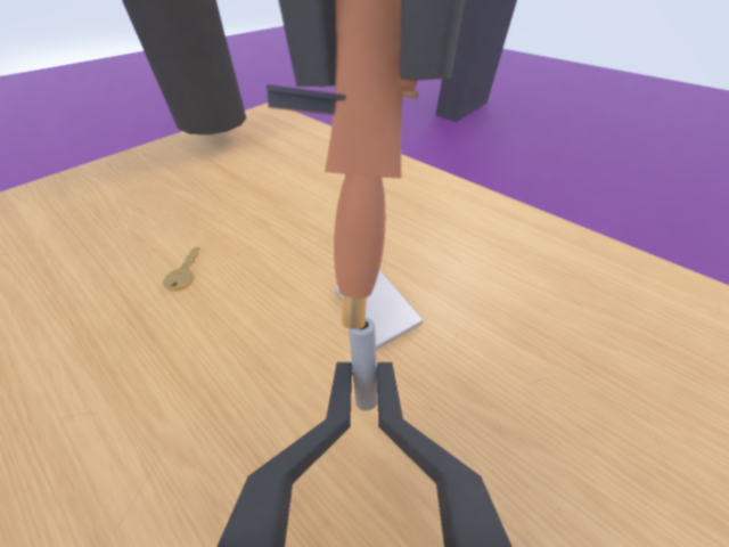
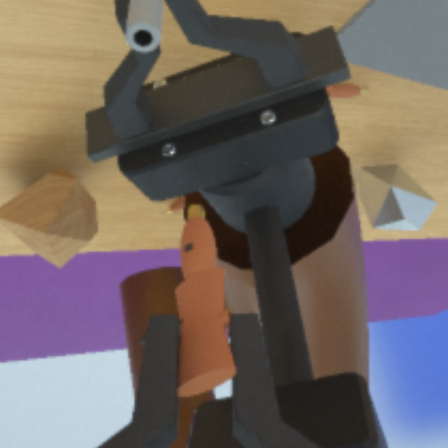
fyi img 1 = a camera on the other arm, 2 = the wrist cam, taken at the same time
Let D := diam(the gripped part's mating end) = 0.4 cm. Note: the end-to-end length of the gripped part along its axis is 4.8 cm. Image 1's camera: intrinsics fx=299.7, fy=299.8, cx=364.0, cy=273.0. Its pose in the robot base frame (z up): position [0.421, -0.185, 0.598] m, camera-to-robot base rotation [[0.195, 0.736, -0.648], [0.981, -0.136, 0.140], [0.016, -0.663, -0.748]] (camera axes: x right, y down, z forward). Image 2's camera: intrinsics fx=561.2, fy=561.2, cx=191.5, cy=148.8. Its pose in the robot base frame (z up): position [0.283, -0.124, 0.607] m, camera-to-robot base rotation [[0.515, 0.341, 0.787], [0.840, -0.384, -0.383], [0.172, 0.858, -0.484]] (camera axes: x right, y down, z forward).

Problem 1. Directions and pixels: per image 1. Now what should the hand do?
Swing the gripped part's rear end 8 deg left and 13 deg towards the camera, pivoting on its leading end. Move the gripped part 1.9 mm right and 32.5 mm away from the camera. Then push it straight in.
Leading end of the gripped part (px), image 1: [353, 324]
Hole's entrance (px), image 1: [361, 324]
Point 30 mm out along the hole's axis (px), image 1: [355, 235]
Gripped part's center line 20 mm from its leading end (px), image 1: [361, 203]
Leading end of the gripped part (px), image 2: [195, 211]
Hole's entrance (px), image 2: [143, 38]
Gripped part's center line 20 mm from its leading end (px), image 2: [199, 268]
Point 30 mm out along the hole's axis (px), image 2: [134, 124]
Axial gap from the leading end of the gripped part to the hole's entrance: 27.7 mm
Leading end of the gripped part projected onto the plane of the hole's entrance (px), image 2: [195, 131]
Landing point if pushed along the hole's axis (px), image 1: [361, 423]

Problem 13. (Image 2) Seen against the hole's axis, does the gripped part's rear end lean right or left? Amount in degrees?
1 deg right
